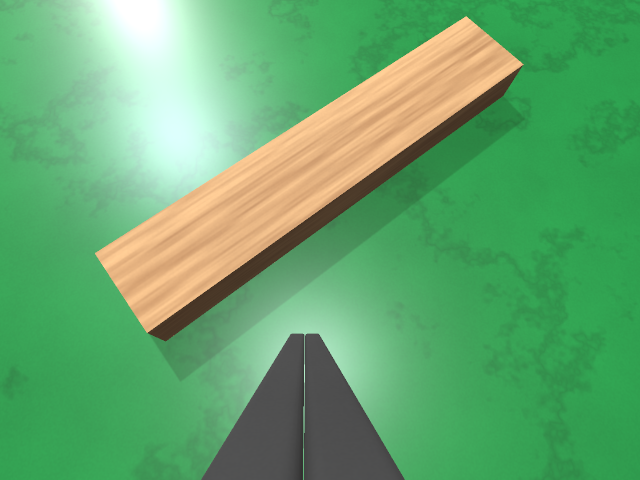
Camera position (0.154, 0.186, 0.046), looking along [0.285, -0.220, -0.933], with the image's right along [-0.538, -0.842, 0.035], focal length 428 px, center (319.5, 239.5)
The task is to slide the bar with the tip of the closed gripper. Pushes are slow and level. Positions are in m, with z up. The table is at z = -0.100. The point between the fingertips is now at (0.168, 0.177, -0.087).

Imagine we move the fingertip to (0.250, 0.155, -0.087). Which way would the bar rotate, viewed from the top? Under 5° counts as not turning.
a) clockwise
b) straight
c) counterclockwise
a

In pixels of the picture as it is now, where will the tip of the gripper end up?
(238, 120)

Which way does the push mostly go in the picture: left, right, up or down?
up

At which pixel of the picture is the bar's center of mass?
(331, 162)

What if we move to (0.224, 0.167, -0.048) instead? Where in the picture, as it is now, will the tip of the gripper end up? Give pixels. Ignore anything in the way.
(225, 119)

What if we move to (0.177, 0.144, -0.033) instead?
(418, 188)
